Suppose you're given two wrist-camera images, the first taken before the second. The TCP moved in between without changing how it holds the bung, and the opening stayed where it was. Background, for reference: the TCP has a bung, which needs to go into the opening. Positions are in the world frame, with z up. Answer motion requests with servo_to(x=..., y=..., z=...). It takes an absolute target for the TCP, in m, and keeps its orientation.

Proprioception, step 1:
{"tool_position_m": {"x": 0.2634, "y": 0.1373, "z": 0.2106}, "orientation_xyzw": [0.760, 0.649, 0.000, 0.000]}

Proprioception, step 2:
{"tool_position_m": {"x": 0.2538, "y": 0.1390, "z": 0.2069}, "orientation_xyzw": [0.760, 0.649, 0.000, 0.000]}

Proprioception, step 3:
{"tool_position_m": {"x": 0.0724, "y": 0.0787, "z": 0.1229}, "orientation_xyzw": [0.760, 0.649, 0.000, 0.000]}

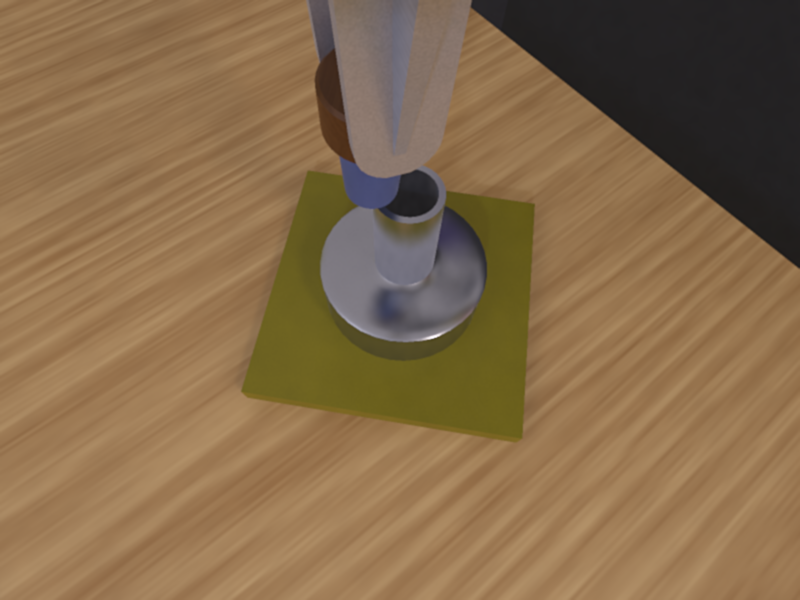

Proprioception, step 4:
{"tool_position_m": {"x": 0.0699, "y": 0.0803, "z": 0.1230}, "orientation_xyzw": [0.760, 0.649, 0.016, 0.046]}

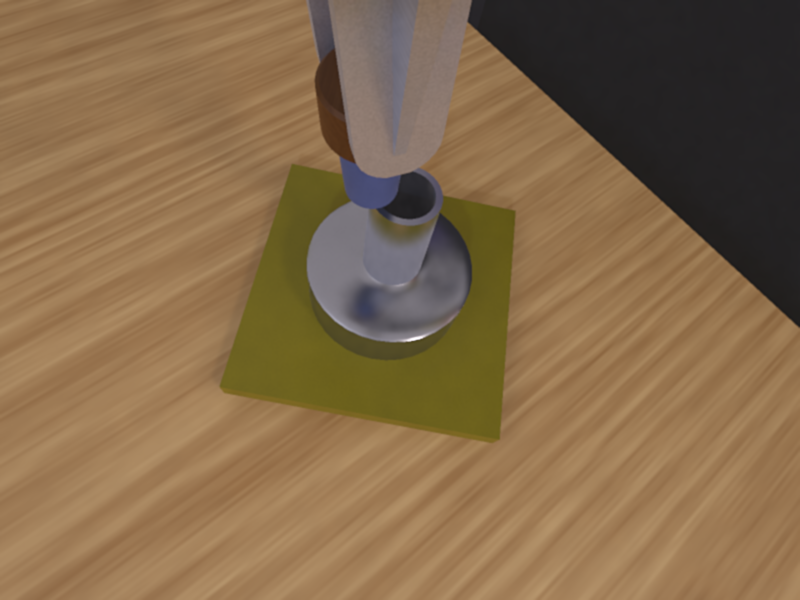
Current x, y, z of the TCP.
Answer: {"x": 0.0699, "y": 0.0803, "z": 0.1230}
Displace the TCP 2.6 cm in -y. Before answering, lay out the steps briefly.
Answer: Now at {"x": 0.0699, "y": 0.0803, "z": 0.1230}
Move by {"x": 0.0000, "y": -0.0260, "z": 0.0000}
x: 0.0699 + 0.0000 = 0.0699
y: 0.0803 - 0.0260 = 0.0543
z: 0.1230 + 0.0000 = 0.1230
Answer: servo_to(x=0.0699, y=0.0543, z=0.1230)
